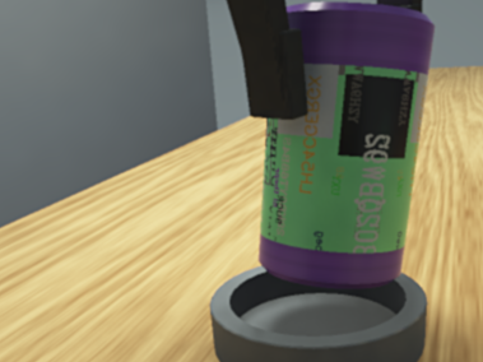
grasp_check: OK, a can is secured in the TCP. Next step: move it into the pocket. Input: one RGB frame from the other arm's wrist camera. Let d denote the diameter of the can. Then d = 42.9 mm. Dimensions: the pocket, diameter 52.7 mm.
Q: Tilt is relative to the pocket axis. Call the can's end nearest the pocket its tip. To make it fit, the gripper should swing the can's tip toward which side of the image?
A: Right
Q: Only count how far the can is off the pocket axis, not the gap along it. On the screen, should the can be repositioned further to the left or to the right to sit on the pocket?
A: It should be repositioned further to the left.
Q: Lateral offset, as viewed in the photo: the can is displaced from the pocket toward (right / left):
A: Right
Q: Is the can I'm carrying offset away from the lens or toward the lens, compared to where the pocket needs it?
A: It's offset away from the lens.
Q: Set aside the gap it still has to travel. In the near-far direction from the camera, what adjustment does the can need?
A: Move it nearer the camera.
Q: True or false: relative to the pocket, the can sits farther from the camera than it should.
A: True
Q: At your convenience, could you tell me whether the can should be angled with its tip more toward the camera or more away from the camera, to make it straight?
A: Away
